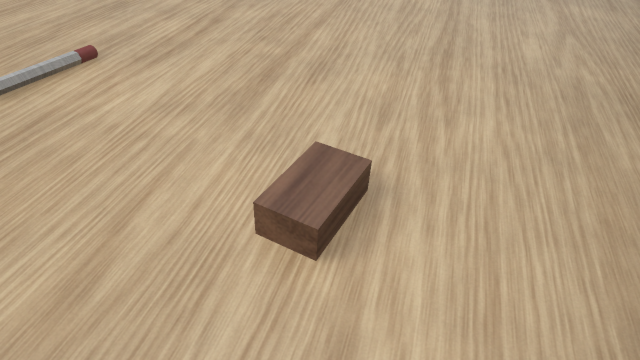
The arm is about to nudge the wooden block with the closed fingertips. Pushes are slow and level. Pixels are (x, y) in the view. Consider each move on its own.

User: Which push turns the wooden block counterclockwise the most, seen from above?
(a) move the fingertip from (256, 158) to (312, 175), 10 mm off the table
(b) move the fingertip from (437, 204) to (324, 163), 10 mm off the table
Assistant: (b)
